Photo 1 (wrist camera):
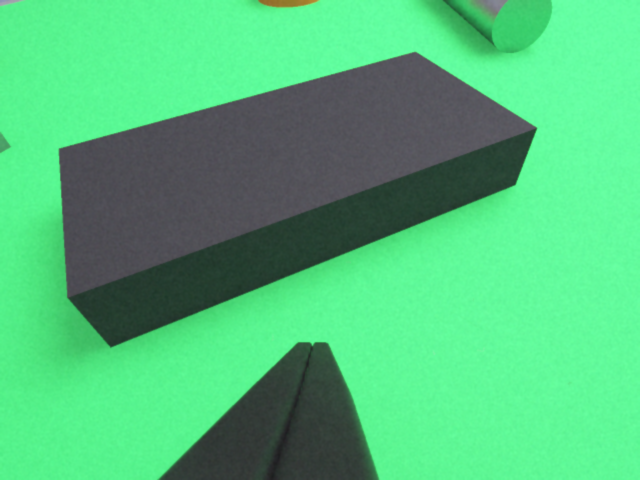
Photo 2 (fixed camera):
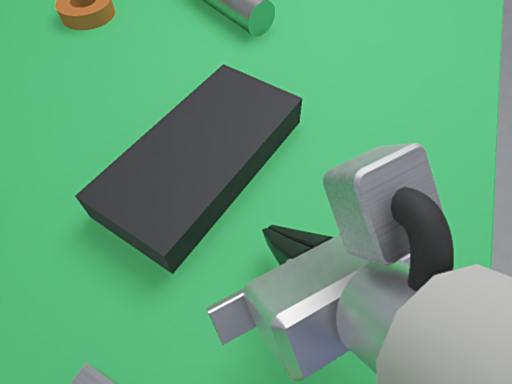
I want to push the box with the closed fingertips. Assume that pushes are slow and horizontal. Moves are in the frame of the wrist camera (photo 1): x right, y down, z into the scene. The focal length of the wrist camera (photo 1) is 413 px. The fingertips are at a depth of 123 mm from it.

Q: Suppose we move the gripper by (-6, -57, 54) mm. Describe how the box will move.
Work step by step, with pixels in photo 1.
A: The push goes from (313, 363) to (300, 191).
In photo 1, it goes mostly up.
The center of mass is at (296, 167).
The push's line passes through the center of mass.
Pushing up, through the center of mass, slides it with almost no turn.
Answer: It slides along with almost no turn.

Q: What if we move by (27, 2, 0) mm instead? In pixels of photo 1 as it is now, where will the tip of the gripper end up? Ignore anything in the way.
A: (403, 371)

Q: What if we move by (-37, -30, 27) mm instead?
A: (211, 258)
